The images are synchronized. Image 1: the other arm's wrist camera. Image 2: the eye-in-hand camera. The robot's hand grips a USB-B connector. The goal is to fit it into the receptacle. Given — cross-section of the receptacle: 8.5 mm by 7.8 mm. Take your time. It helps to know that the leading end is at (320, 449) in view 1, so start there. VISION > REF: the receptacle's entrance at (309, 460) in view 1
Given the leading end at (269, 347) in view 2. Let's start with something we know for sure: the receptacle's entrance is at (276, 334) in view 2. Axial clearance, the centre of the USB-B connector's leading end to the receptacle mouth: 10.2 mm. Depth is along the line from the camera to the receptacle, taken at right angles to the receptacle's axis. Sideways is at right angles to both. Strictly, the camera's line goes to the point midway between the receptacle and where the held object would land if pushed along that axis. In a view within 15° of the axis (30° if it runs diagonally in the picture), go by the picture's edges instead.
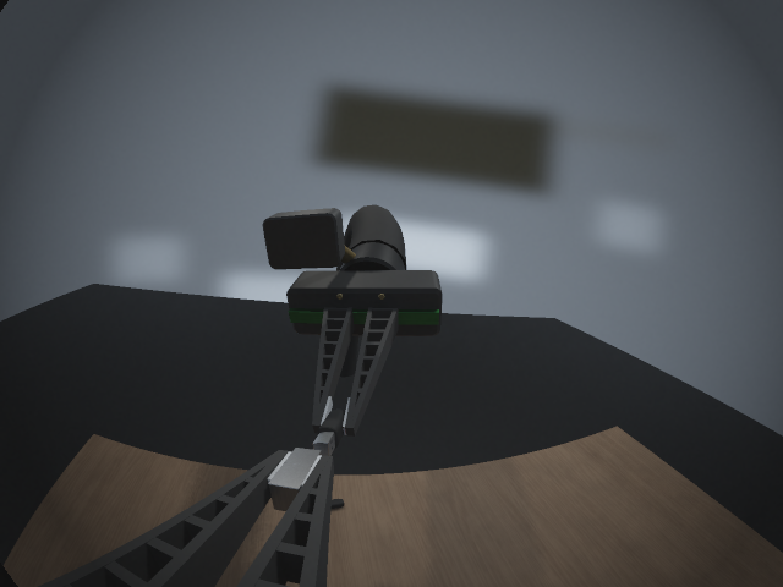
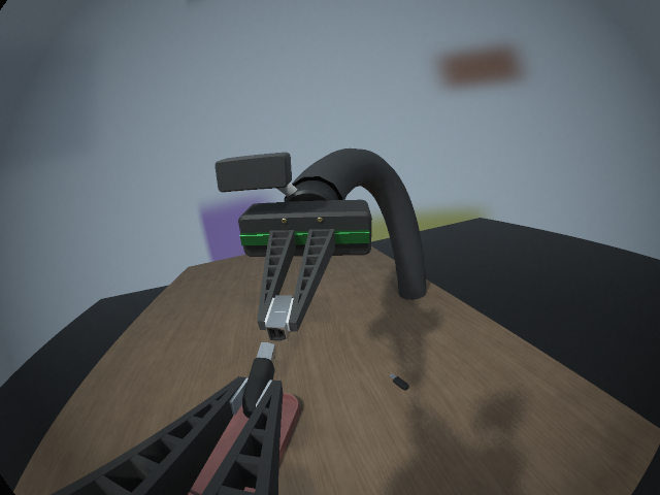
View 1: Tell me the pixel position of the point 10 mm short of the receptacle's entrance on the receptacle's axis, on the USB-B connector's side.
(316, 450)

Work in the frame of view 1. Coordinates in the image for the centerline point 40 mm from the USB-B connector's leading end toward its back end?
(339, 417)

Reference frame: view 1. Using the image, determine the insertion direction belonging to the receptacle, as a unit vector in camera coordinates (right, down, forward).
[-0.01, -0.03, -1.00]

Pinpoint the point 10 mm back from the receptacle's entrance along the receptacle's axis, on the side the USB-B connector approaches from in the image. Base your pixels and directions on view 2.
(273, 347)

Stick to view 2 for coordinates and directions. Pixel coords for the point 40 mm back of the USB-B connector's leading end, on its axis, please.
(252, 412)

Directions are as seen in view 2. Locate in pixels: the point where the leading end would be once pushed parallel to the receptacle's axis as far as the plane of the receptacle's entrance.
(272, 333)

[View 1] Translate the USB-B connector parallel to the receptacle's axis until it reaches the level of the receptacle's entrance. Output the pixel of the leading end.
(314, 460)
